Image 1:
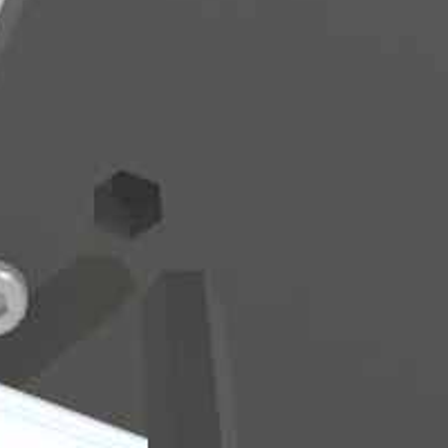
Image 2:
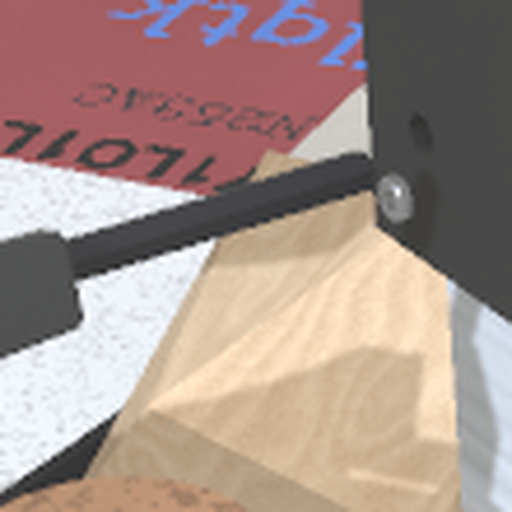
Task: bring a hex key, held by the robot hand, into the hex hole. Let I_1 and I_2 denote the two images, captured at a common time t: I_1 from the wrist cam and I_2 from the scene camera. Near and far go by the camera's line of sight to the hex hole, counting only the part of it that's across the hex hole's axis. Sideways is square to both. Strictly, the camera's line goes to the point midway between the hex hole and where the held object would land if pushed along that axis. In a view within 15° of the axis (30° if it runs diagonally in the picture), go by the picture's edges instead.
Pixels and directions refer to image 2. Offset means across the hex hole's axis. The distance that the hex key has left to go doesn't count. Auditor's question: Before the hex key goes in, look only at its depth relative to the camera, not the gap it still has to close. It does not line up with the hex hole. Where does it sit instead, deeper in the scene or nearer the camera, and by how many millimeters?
Nearer the camera, 3 mm

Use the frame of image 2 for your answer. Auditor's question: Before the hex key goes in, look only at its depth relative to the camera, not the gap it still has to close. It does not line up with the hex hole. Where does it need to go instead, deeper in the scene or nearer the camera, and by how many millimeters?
Deeper in the scene, 3 mm

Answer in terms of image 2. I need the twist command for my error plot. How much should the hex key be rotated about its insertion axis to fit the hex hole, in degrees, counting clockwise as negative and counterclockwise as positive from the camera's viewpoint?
-21.3°

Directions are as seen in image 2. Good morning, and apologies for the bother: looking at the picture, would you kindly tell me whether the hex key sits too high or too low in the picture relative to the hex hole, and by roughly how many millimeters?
Too low, by 2 mm

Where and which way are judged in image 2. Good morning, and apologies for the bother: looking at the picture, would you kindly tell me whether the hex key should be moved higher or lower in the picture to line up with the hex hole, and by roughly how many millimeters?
Higher, by 2 mm

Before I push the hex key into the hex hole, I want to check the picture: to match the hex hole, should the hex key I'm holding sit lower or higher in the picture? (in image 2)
higher
